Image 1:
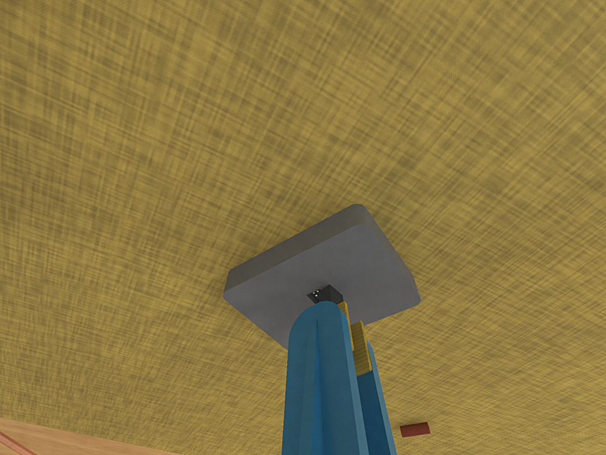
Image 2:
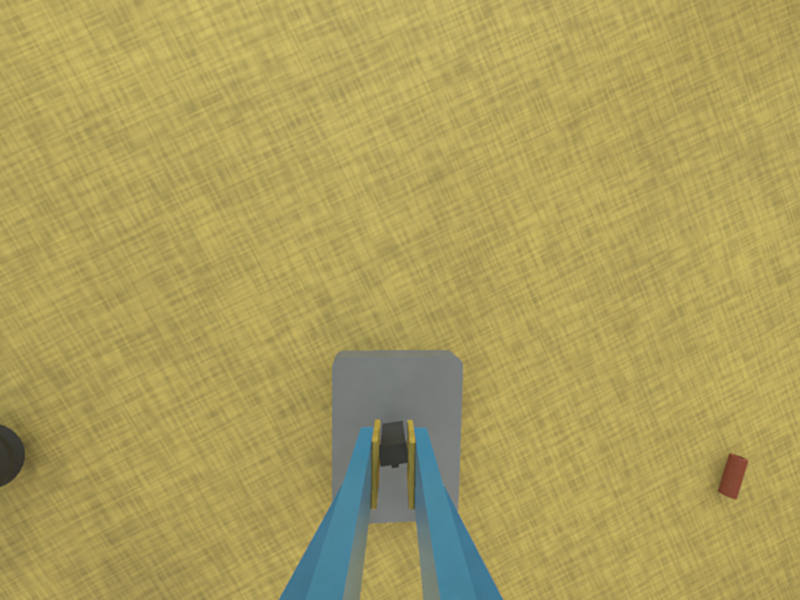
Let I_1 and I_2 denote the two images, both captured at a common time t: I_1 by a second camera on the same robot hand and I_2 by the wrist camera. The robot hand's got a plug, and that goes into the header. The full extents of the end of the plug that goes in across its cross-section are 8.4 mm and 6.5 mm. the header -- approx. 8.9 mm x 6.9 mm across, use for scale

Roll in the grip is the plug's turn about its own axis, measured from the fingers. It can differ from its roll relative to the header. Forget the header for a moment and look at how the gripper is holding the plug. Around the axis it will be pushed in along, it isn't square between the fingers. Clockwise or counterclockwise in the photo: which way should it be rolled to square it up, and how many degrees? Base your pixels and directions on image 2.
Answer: clockwise, 9 degrees

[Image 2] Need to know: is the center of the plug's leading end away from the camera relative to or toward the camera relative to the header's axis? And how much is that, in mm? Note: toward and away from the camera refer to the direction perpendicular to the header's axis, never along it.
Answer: toward, 6.1 mm

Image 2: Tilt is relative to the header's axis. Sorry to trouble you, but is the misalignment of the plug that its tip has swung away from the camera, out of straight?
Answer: Yes

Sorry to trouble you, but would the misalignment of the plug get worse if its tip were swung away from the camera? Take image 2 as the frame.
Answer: Yes

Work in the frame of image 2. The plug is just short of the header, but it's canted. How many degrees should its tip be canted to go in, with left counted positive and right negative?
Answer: +4°

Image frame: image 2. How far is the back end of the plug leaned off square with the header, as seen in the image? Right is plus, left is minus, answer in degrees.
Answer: -4°
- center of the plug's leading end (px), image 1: (330,293)
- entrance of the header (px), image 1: (318,297)
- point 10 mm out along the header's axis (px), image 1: (319,316)
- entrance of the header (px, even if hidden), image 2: (394,443)
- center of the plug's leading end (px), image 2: (393,429)
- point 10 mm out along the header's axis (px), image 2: (396,454)
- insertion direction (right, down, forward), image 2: [-0.10, -0.09, 0.99]
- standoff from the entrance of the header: 0.7 mm
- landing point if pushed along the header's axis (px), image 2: (393,428)
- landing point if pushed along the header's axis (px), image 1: (330,292)
